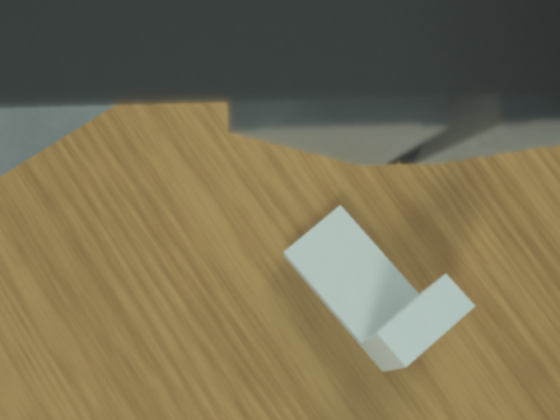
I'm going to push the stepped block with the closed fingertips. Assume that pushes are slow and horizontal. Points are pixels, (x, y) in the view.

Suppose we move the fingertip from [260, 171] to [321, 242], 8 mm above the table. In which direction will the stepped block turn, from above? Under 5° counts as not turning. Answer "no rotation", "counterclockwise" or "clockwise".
no rotation
